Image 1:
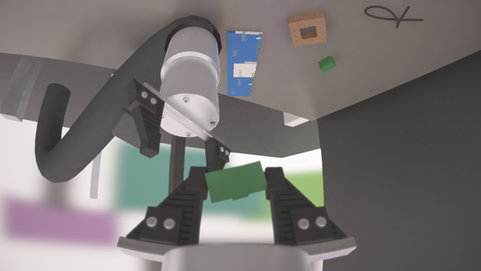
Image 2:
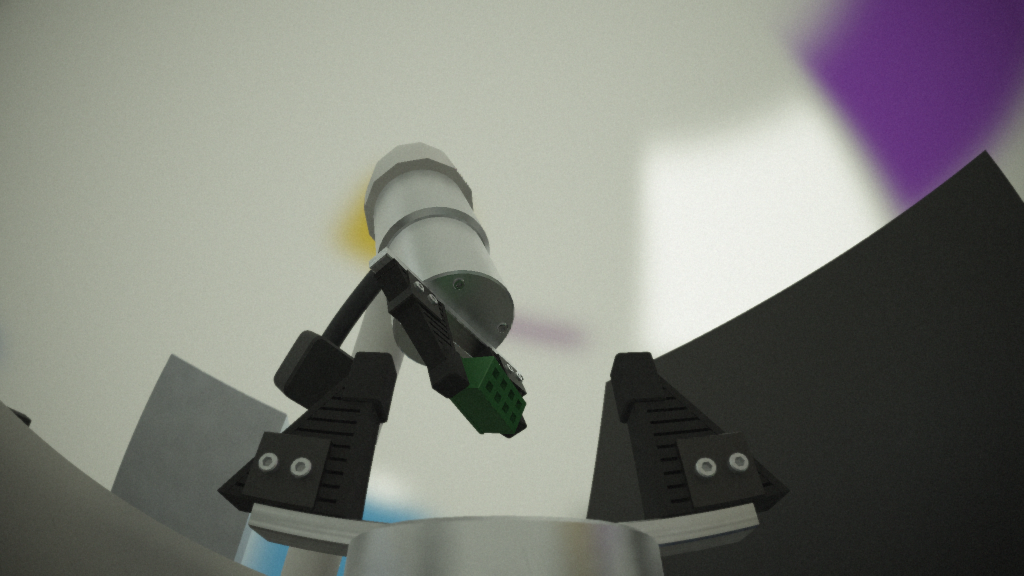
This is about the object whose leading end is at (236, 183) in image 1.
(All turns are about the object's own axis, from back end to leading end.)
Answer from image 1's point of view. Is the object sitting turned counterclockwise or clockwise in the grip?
Counterclockwise
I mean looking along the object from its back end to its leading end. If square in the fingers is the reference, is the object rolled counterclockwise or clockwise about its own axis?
Counterclockwise
